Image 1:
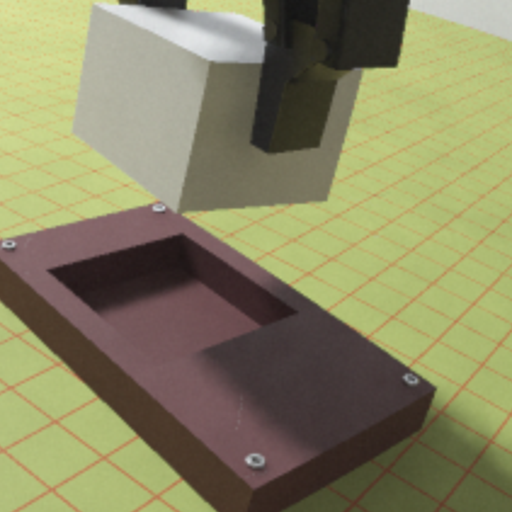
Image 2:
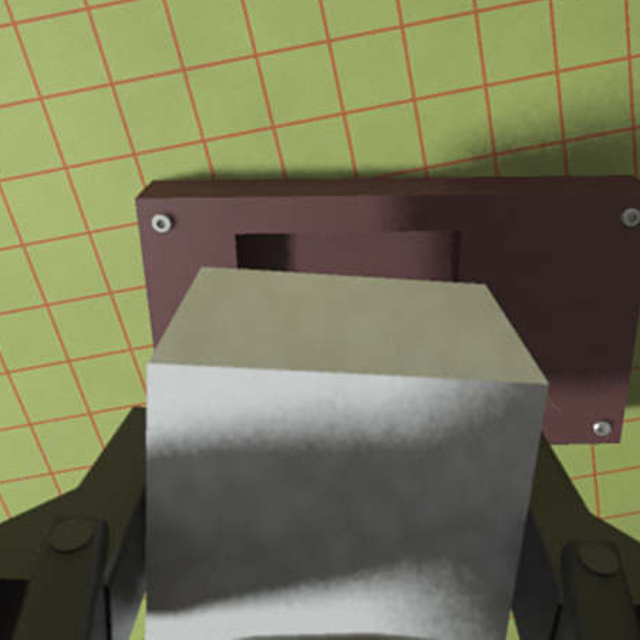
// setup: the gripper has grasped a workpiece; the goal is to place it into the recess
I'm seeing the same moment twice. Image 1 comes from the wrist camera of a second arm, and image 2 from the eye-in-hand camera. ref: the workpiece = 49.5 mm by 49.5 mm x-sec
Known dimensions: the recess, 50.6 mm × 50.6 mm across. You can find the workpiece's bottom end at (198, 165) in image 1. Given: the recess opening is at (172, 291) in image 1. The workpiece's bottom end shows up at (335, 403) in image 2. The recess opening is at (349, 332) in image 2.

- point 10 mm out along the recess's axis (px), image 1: (177, 259)
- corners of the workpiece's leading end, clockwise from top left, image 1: (71, 132), (214, 129), (326, 201), (176, 213)
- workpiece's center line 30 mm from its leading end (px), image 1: (222, 55)
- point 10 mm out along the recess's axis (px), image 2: (349, 354)
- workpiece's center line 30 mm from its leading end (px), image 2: (337, 515)
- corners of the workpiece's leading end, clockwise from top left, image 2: (201, 266), (485, 284), (452, 523), (194, 514)
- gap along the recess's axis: 35.3 mm
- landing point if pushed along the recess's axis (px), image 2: (337, 311)
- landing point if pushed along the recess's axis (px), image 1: (180, 281)
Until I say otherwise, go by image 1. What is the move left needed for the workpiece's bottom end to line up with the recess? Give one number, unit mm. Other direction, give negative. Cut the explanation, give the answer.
+1.9
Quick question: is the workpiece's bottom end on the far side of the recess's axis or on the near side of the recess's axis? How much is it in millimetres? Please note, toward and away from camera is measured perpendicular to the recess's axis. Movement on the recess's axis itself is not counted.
far side, 5.8 mm
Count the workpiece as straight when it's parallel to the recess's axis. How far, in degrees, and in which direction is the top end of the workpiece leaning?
5° to the right
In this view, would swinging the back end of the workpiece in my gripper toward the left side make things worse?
No
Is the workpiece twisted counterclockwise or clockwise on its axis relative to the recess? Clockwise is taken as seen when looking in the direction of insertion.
clockwise
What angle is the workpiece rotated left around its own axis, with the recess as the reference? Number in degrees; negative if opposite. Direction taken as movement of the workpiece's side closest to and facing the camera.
+5
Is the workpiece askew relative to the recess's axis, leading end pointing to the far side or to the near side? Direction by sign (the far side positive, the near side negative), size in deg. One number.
-3
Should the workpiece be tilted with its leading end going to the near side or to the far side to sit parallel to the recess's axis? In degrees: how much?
far side, 3°
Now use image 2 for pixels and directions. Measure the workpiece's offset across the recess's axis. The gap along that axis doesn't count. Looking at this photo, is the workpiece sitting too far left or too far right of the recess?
It's sitting too far left.
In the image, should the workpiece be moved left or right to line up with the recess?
Right
